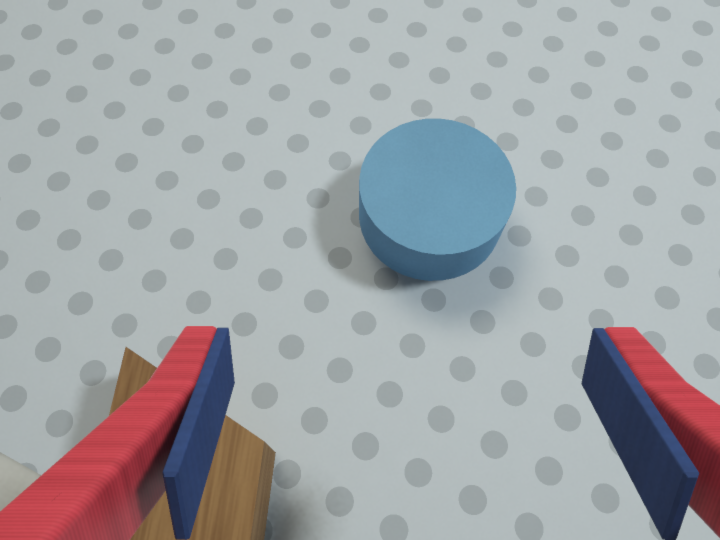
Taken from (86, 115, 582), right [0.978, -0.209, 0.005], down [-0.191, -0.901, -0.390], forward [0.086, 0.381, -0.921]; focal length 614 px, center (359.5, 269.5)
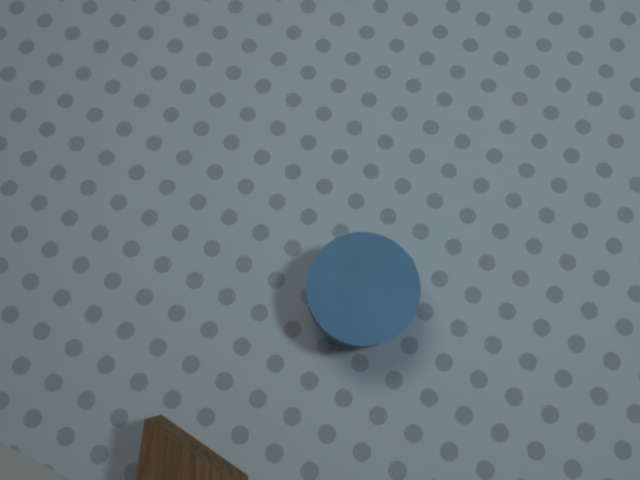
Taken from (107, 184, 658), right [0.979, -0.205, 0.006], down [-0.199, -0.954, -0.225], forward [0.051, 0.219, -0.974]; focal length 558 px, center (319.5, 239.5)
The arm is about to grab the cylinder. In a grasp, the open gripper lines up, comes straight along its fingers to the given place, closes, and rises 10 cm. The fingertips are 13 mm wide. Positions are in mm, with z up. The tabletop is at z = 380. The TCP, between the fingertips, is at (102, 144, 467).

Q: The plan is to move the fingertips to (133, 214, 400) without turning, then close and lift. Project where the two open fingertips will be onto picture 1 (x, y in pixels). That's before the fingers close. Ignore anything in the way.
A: (331, 192) and (531, 193)

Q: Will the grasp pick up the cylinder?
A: Yes.
